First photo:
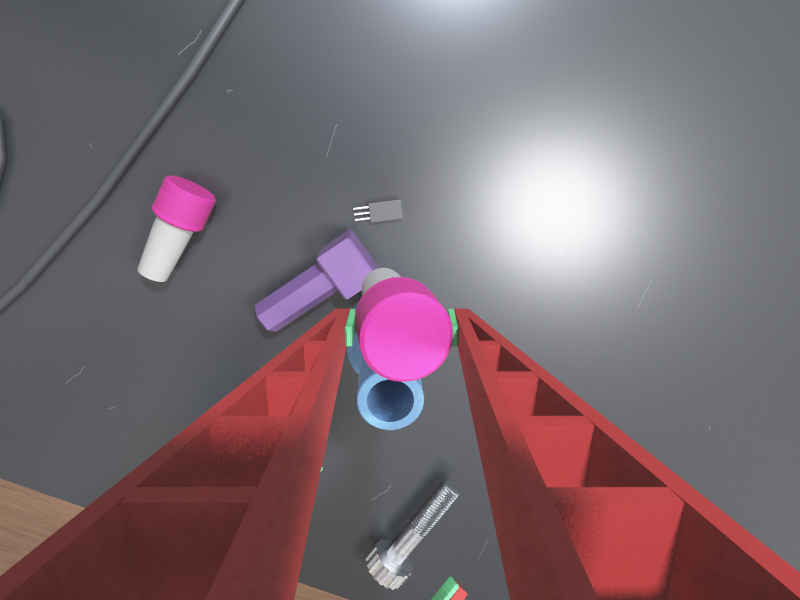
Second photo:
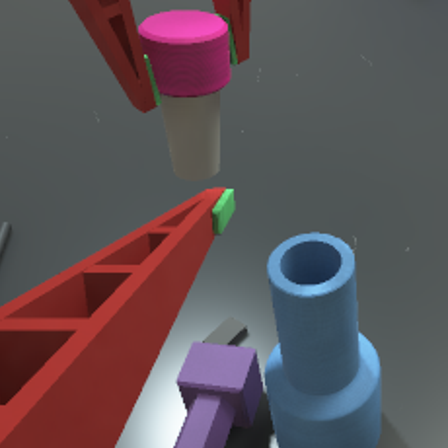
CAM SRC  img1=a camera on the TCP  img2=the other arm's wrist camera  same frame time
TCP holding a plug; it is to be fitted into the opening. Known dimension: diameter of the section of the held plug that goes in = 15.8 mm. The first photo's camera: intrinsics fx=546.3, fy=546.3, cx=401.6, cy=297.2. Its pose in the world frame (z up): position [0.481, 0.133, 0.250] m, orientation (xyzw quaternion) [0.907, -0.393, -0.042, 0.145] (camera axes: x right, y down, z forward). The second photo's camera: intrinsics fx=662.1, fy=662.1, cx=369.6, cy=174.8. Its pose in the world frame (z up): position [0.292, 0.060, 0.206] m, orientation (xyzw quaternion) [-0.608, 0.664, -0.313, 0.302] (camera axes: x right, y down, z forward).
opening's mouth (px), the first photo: (390, 400)
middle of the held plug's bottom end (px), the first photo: (382, 288)
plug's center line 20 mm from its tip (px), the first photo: (392, 308)
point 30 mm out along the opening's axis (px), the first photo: (392, 449)
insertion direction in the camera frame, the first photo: [-0.04, -0.30, 0.95]
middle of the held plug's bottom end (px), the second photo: (196, 168)
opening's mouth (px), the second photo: (310, 262)
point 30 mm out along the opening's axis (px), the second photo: (301, 173)
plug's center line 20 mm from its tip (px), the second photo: (191, 106)
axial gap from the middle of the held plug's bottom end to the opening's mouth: 10.7 mm
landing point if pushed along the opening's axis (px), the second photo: (203, 196)
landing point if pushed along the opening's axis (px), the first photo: (382, 279)

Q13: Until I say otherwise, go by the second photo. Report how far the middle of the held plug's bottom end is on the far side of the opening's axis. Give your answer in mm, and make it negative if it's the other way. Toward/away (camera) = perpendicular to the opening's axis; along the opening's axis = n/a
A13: +35.4

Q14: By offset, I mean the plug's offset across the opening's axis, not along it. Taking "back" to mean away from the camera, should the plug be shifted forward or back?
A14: forward

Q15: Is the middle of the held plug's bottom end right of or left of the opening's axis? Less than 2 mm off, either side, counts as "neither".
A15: left

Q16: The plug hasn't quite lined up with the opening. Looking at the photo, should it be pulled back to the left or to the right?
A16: It should be pulled back to the right.

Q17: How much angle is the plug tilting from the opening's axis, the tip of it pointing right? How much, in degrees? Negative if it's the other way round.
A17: -6

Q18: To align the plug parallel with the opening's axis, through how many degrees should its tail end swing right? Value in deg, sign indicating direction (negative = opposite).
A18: -6

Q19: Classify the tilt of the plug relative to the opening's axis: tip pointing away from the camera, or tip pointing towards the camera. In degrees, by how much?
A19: 4° towards

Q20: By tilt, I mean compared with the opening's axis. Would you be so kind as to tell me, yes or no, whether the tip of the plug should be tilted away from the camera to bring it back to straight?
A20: Yes

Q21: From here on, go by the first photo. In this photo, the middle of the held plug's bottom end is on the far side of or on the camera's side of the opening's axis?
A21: camera's side
